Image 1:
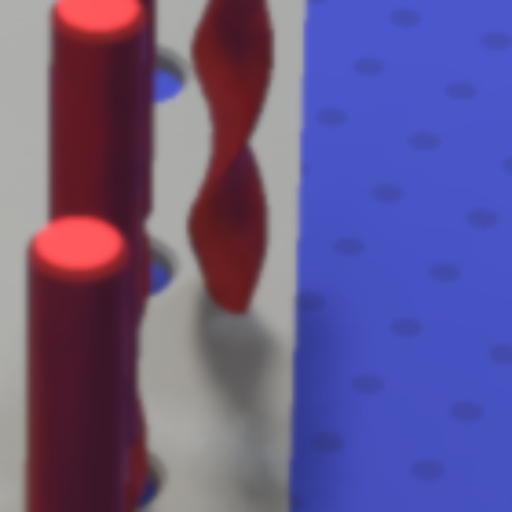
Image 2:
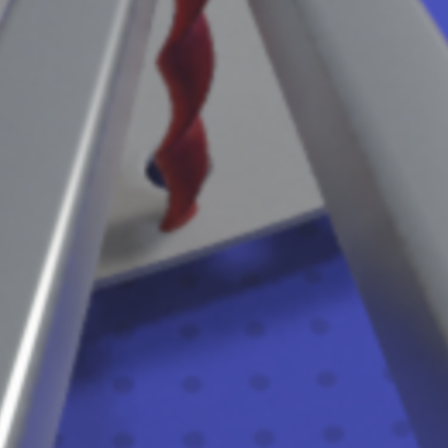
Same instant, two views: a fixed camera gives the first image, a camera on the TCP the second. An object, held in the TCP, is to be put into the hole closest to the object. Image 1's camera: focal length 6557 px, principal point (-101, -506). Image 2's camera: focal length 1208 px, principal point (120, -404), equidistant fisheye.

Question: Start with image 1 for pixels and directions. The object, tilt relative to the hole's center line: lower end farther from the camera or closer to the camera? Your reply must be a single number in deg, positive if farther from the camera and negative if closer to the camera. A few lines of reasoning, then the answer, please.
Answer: If it were straight, the object would be seen about 54° from end-on
It's seen about 54° from end-on
Its top leans 54 - 54 = 0°
Final answer: 0
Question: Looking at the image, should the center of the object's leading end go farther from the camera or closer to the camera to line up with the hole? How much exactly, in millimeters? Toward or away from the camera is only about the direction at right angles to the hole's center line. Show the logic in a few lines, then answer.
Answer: Image 1: lower end at (225, 292), hole at (120, 265)
Image 2: lower end at (178, 217), hole at (176, 165)
Let g be the gap along the axis, d the offset away from image 1's camera, and s the offset to the right in image 1
s ≈ 8.0 mm
In image 1 it looks -1.8 mm out along the axis: 0.82 g + 0.58 d - 0.01 s = -1.8
In image 2 it looks 0.5 mm across the axis (right is positive): 0.9 d + 0.43 s = 0.5
Solving: g = 0.2 mm, d = -3.3 mm
Final answer: 3.3 mm farther
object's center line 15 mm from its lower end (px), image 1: (230, 125)
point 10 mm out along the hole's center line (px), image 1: (122, 155)
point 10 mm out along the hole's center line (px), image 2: (178, 113)
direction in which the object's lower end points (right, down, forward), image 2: [0.01, 0.92, 0.38]
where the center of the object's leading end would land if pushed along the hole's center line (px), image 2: (178, 218)
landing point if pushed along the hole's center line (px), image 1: (225, 293)
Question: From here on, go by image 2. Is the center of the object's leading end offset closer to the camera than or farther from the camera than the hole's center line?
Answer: closer
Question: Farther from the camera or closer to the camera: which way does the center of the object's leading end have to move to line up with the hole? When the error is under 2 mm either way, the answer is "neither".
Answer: farther
